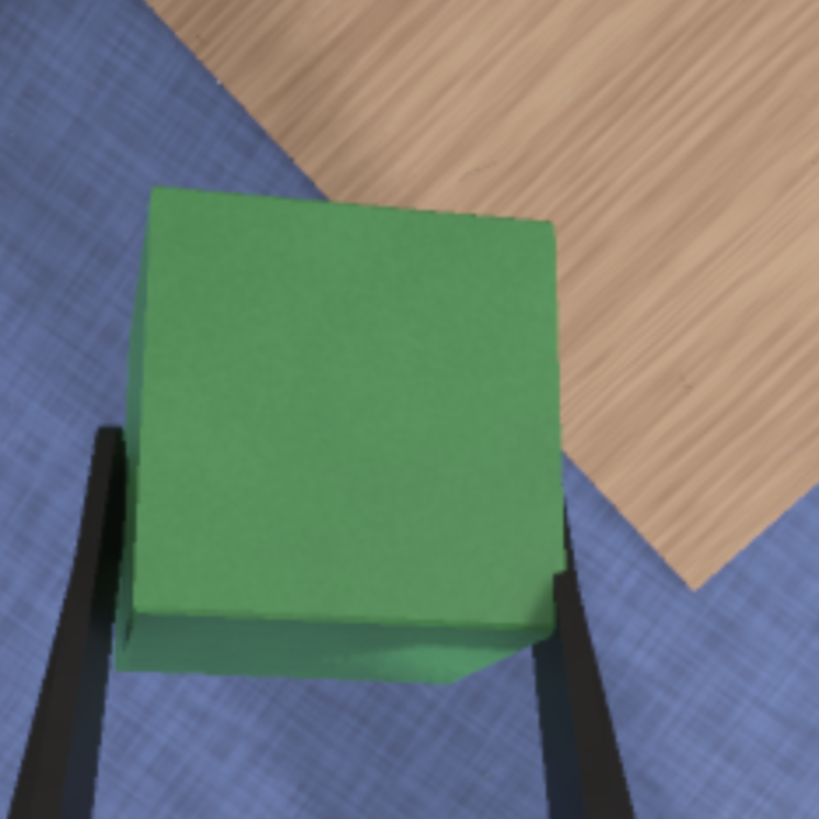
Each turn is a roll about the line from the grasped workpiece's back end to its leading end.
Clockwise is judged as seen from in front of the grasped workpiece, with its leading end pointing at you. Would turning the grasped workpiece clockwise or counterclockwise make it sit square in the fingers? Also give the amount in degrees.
10° clockwise

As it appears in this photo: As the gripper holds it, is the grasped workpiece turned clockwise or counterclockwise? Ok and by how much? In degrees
10° clockwise
